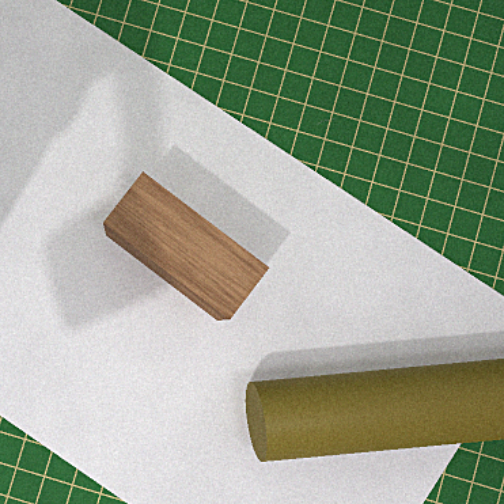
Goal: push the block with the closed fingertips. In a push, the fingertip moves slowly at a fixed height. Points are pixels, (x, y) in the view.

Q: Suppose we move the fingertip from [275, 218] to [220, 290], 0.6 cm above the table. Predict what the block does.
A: It slides, and turns clockwise by about 35° (seen from above).
